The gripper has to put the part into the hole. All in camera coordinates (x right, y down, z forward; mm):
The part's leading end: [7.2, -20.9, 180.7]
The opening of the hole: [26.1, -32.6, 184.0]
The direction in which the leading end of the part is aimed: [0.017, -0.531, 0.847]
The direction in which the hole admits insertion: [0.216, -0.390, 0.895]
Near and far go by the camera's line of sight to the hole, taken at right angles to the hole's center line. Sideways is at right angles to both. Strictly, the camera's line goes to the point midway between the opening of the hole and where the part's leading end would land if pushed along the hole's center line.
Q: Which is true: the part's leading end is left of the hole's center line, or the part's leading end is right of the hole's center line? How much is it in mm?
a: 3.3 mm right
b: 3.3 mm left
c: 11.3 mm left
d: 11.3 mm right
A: c

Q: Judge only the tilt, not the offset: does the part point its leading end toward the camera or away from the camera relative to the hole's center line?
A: Toward

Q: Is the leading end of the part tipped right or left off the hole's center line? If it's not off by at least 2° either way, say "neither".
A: Left

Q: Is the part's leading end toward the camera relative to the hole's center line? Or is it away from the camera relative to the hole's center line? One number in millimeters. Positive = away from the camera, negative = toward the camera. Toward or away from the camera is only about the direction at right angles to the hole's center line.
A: 15.5
